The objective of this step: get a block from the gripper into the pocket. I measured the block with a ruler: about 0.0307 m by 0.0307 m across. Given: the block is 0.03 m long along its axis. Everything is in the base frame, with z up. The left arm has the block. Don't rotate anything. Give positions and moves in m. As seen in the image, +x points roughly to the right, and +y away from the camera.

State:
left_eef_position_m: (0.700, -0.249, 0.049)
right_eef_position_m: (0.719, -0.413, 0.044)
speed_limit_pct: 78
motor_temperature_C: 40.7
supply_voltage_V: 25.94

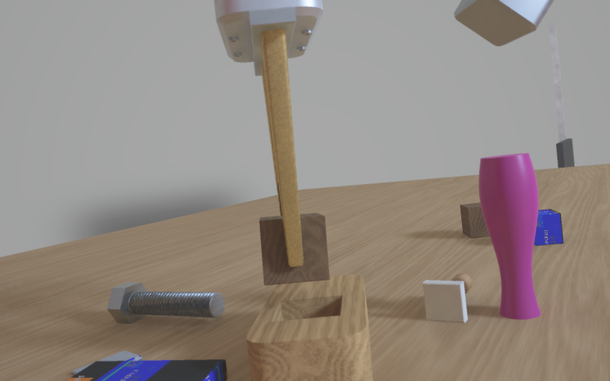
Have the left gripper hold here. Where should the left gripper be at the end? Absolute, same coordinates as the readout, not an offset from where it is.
(0.700, -0.249, 0.049)
